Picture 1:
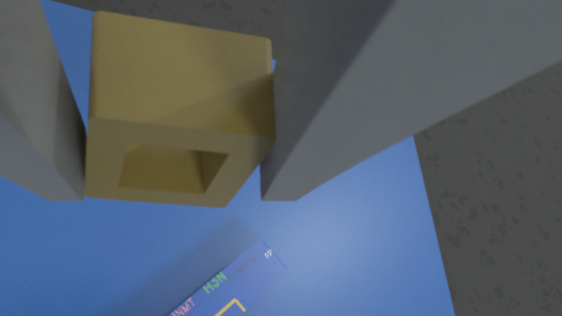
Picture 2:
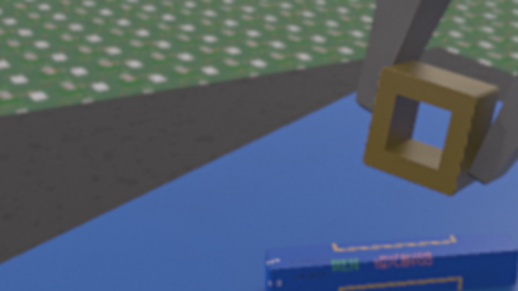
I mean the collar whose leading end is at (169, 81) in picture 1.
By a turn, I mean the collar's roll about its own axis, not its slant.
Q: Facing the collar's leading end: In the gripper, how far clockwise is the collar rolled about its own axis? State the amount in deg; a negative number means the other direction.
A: -13

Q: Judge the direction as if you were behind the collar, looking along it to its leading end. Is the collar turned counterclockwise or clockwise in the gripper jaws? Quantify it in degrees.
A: clockwise, 13°
